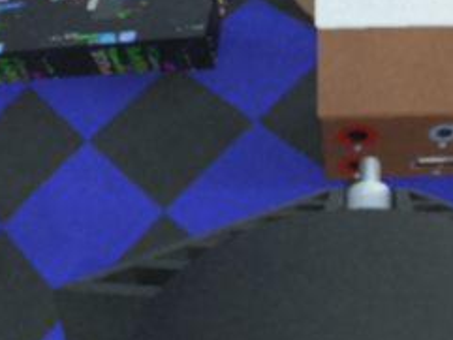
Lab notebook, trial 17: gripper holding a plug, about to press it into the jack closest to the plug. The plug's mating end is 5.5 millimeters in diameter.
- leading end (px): (369, 161)
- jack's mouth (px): (357, 135)
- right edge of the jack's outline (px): (368, 135)
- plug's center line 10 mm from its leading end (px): (369, 191)
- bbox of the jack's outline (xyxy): [346, 129, 368, 141]
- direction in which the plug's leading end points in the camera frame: [0.00, -0.79, 0.61]
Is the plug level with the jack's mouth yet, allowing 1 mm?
no
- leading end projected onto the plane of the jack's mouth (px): (368, 138)
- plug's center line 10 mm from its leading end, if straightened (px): (371, 194)
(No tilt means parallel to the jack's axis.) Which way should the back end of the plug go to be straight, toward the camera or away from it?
Away from the camera, by 9°.
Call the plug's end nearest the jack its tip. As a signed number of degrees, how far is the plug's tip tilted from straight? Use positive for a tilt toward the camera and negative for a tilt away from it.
-9°
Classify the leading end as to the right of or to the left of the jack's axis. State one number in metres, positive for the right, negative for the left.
0.0029
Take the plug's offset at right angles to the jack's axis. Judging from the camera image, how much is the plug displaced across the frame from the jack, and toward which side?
2.9 mm toward the right
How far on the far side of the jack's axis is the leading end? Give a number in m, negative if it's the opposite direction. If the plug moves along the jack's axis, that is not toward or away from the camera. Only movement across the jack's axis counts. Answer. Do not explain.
0.0015
